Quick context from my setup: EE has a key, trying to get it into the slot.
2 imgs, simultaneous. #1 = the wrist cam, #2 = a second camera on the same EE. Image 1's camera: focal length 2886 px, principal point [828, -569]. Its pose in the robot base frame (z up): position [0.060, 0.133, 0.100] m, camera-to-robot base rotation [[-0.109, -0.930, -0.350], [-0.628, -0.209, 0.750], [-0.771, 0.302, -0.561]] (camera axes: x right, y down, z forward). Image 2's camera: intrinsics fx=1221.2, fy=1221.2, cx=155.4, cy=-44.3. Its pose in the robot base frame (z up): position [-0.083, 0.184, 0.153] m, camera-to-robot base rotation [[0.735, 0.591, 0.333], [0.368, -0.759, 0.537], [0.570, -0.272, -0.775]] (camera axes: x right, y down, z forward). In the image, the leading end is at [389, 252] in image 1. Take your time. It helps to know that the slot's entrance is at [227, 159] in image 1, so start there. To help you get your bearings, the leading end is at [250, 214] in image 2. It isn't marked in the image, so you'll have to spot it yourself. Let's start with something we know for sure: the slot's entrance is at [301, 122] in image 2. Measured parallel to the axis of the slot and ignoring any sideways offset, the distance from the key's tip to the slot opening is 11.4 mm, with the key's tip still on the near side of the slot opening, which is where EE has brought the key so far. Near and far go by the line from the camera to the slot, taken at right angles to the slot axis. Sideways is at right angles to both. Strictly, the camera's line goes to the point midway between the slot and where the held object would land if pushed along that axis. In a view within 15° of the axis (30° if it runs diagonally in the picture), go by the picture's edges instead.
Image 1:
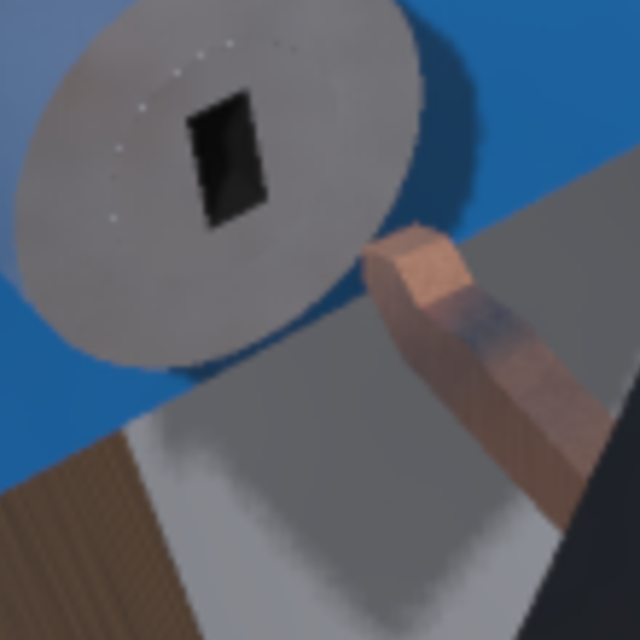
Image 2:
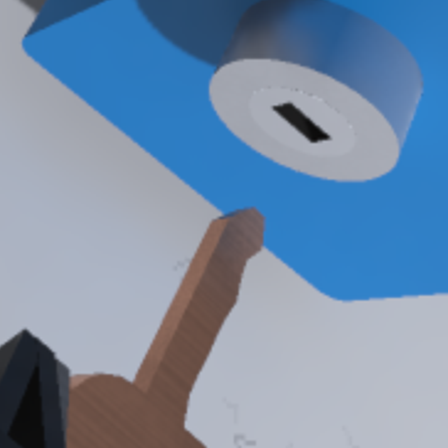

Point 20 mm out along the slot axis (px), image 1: [453, 366]
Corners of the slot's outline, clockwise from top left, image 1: [185, 116], [247, 86], [268, 200], [207, 231]
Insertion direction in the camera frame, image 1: [-0.63, -0.26, 0.73]
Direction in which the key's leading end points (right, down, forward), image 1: [-0.61, -0.32, 0.73]
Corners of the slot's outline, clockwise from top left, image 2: [270, 106], [290, 101], [332, 138], [312, 143]
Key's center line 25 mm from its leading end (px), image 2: [147, 434]
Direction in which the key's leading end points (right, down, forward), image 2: [0.42, -0.68, 0.60]
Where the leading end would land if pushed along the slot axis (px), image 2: [288, 125]
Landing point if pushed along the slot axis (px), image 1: [265, 141]

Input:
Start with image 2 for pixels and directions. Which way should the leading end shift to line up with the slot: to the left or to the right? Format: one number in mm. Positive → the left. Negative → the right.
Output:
-1.2

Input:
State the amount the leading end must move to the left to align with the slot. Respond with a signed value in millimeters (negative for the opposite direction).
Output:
-1.2

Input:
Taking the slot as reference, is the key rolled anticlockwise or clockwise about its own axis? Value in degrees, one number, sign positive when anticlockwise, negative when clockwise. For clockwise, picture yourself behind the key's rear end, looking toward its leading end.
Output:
-3

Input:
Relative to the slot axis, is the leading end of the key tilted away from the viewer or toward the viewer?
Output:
Away

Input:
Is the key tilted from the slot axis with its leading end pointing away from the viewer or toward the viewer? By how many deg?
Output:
Away, 4°

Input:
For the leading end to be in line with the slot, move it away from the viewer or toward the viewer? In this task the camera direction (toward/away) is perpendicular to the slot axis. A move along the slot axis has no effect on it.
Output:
Toward
